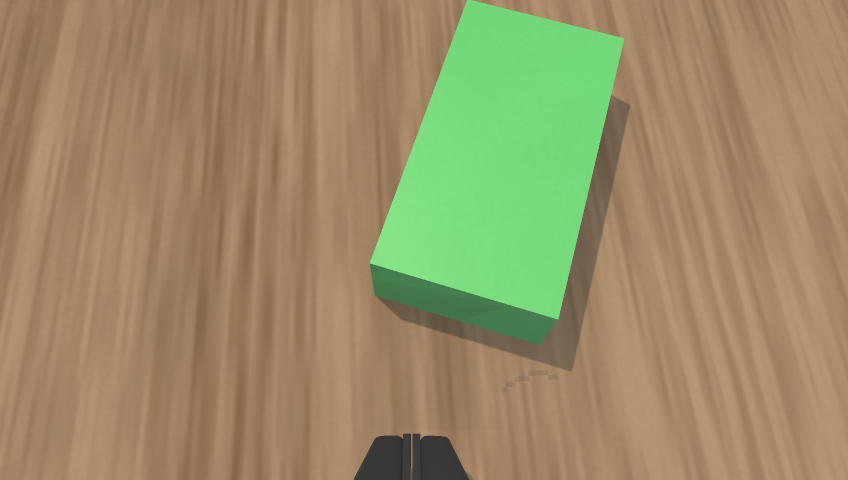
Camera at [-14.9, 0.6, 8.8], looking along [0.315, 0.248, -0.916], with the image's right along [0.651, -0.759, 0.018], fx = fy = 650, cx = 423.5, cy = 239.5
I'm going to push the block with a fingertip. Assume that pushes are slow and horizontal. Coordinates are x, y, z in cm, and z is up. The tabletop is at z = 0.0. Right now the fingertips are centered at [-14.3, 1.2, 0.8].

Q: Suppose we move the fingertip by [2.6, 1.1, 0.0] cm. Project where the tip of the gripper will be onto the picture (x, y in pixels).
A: [479, 239]

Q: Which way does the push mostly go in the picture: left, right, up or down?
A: up

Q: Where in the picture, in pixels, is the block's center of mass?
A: [501, 164]

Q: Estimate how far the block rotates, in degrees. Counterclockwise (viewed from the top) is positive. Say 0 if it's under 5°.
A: 0

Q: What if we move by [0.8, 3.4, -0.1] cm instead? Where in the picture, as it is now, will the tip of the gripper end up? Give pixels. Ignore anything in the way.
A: [256, 230]
